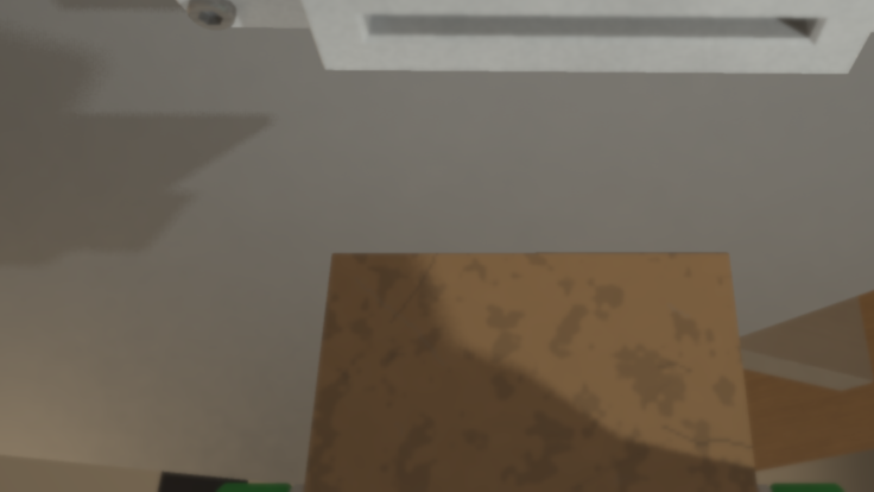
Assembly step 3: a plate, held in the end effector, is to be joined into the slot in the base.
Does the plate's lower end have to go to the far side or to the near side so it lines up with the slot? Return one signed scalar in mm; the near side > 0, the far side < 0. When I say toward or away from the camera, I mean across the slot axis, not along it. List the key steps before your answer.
Leading end at (530, 257), slot at (589, 30)
Gap along the axis ≈ 17.7 mm
Pushed straight in, it lands at (531, 142)
Its miss has a component of 109.9 px to the far side
Scale that way ≈ 4.27 px/mm
Offset = 109.9 / 4.27 = 25.7 mm
Final answer: 25.7
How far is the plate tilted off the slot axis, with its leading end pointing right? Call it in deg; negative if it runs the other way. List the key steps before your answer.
Leading end at (530, 257)
20 mm back along its center line: (530, 410)
If it were straight, that would be at (529, 409)
The difference has a component of 1.6 px right
At about 8.19 px/mm, that's 1.6 / 8.19 = 0.2 mm
Its rear end leans asin(0.2 / 20) = 1° that way, so its leading end points left
Final answer: -1
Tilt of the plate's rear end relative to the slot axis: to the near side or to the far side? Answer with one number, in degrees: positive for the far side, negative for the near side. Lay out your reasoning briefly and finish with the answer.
If it were straight, the plate would be seen about 67° from end-on
It's seen about 68° from end-on
Its rear end leans 68 - 67 = 1° to the far side, so its leading end points to the near side
Final answer: 1
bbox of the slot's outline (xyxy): [362, 18, 820, 42]
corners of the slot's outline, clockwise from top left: (362, 18), (820, 21), (810, 42), (367, 39)
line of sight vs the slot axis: 52°
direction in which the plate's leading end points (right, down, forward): [0.00, -0.87, 0.49]
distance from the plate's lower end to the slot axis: 26.9 mm
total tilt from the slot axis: 1°
